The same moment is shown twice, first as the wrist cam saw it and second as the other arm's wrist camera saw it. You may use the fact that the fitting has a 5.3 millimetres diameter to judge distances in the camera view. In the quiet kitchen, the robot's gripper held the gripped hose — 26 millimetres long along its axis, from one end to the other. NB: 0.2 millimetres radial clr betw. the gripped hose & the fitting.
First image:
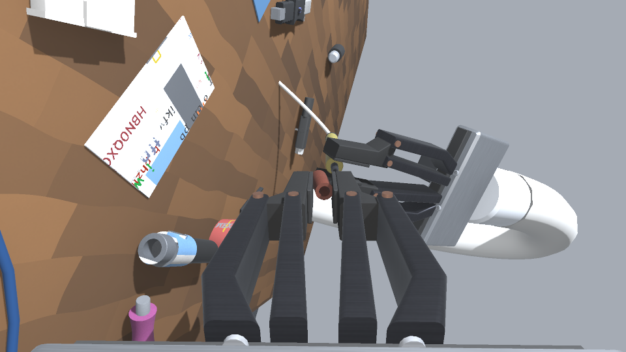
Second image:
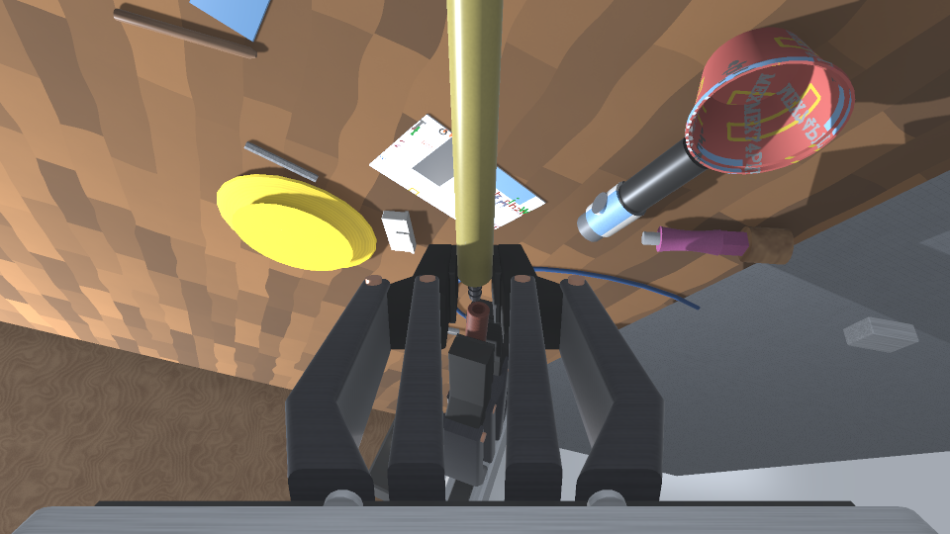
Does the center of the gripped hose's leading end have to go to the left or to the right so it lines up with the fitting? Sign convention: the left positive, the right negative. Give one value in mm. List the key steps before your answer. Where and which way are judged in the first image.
Leading end at (318, 177), fitting at (334, 171)
Gap along the axis ≈ 21.2 mm
Pushed straight on, it lands at (319, 168)
Its miss has a component of 15.6 px to the left
Scale that way ≈ 1.52 px/mm
Offset = 15.6 / 1.52 = 10.3 mm
=> -10.3

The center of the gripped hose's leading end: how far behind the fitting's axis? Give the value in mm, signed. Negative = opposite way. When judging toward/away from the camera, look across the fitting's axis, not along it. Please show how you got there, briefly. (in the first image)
The first image: leading end at (318, 177), fitting at (334, 171)
The second image: leading end at (478, 309), fitting at (475, 297)
Let g be the gap along the axis, d the offset away from the first image's camera, and s the offset to the right in the first image
s ≈ -10.3 mm
In the first image it looks 2.9 mm out along the axis: 0.28 g + 0.96 d + 0.08 s = 2.9
In the second image it looks 5.1 mm out along the axis: 0.62 g + 0.28 d + 0.73 s = 5.1
Solving: g = 21.4 mm, d = -2.4 mm
=> -2.4
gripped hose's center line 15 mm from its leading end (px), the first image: (321, 185)
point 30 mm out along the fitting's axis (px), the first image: (336, 185)
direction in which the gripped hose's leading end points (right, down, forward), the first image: [-0.10, -0.27, 0.96]
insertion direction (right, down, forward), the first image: [0.04, -0.29, 0.96]
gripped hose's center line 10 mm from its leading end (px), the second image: (477, 324)
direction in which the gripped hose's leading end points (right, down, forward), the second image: [0.07, -0.75, -0.65]
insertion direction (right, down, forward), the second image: [0.00, -0.67, -0.74]
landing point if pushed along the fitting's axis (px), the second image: (478, 276)
